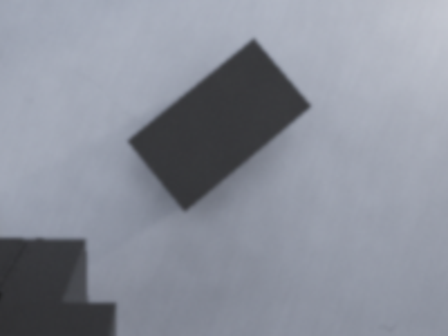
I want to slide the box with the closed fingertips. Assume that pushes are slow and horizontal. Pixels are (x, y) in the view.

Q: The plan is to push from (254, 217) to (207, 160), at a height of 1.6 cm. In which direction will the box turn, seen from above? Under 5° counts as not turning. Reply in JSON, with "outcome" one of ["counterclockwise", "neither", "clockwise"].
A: {"outcome": "clockwise"}
